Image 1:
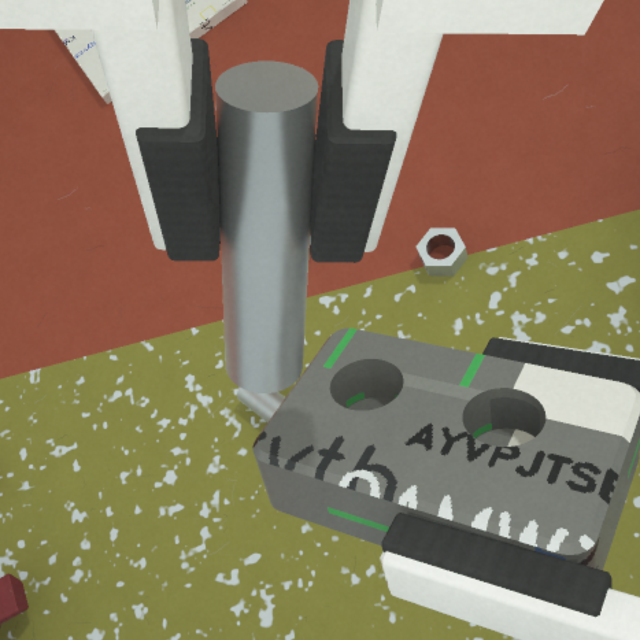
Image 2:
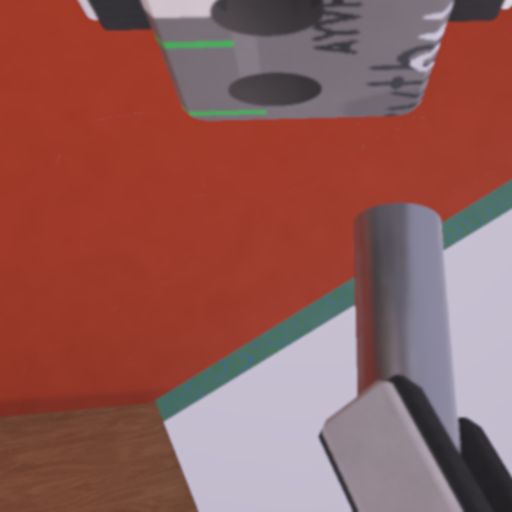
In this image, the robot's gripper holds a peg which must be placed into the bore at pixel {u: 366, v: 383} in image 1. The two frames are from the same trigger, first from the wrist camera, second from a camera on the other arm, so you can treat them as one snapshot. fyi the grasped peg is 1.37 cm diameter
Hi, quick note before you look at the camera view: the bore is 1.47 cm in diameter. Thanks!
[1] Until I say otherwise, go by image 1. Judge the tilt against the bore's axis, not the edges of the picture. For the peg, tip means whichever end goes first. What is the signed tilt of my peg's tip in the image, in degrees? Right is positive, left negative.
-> -12°
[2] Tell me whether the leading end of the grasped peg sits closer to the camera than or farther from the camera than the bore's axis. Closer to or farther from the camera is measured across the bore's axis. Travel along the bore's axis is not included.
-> Closer
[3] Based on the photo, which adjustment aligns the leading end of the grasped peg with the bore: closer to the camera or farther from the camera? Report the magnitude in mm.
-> Farther, 9.9 mm
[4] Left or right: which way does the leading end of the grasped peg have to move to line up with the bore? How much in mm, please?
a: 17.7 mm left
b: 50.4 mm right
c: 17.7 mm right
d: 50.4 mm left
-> c
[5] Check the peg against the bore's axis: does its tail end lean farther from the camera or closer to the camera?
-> Closer
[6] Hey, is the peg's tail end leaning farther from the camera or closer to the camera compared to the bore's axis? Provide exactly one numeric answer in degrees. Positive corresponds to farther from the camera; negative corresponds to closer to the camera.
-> -7
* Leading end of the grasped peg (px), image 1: (264,364)
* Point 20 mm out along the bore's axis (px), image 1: (350,306)
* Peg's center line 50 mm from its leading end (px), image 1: (266,114)
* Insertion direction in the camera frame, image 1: [0.22, 0.77, 0.61]
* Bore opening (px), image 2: (275,90)
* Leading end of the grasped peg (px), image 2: (396,223)
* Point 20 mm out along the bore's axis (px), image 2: (276,215)
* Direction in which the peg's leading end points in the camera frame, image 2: [0.01, -0.82, 0.57]
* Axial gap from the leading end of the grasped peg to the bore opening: 19.8 mm
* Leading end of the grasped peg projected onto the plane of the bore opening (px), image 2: (389,105)
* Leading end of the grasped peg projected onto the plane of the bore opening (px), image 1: (286,439)
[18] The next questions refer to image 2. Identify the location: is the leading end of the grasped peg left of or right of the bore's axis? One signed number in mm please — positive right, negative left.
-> 18.2
